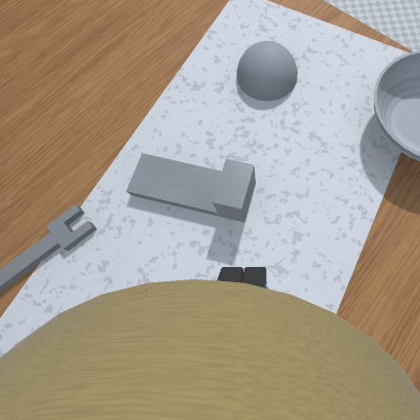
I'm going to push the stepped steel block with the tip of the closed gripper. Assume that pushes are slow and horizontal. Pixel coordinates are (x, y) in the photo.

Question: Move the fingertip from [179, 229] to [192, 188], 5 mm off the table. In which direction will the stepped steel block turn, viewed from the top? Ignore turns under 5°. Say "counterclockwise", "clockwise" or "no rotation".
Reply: clockwise
